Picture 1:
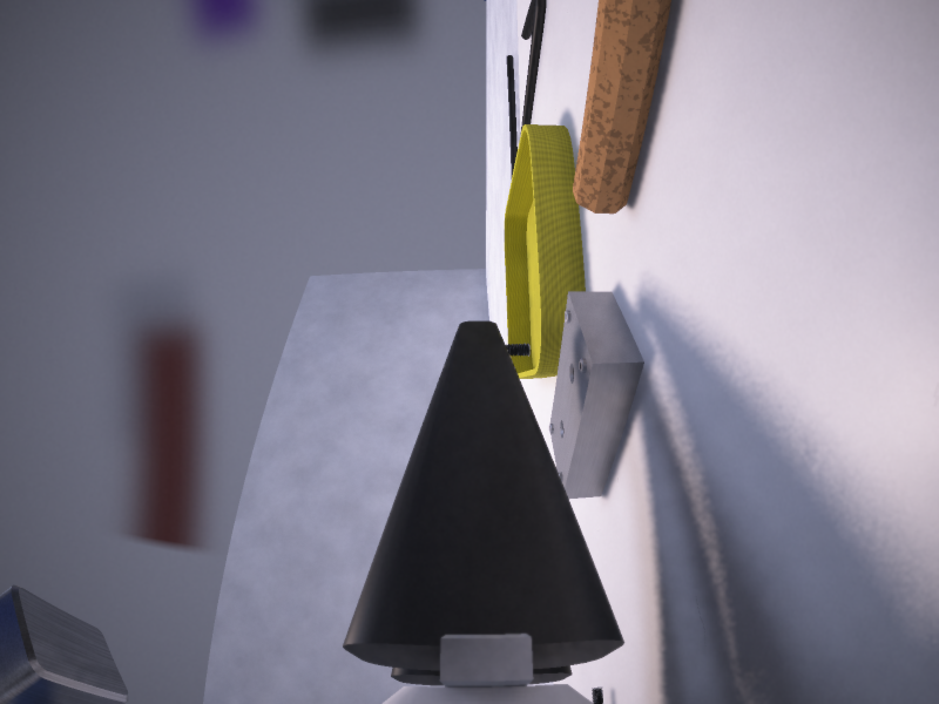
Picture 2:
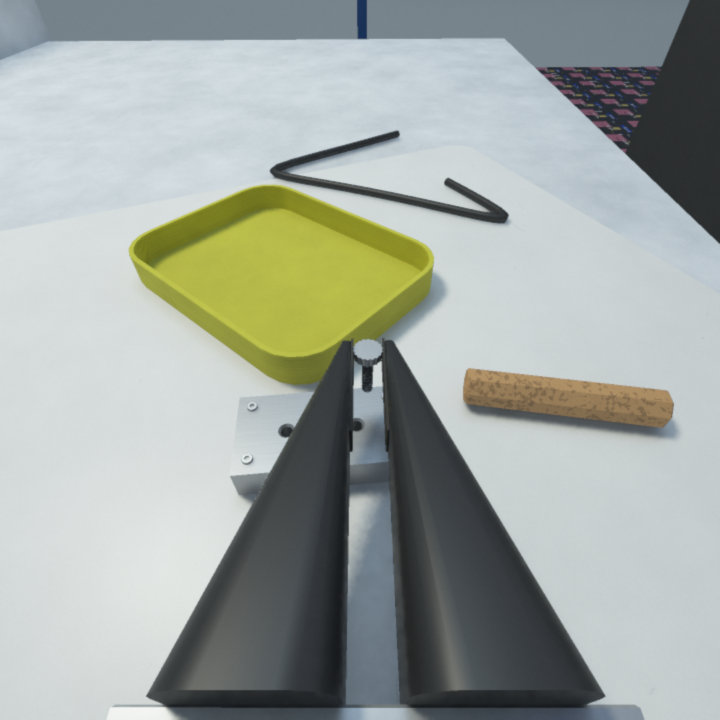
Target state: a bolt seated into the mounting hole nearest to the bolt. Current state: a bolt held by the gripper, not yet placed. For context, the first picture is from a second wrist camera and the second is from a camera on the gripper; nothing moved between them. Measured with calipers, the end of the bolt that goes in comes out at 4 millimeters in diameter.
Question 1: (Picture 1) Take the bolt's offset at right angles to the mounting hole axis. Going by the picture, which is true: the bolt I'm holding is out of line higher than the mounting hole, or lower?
higher
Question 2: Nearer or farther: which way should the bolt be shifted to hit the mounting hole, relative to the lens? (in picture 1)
Nearer
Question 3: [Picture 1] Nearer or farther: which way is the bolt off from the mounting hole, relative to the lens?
Farther
